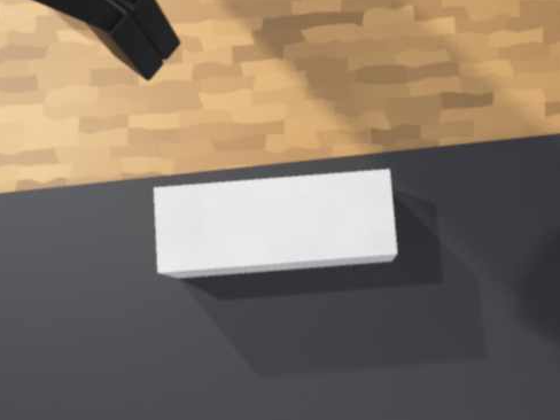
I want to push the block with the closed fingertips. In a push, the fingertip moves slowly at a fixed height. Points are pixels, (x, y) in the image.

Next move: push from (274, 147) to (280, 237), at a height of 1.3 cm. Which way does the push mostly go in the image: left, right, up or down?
down

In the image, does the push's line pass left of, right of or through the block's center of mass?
Through it

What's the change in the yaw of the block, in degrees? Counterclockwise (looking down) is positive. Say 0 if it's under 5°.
0
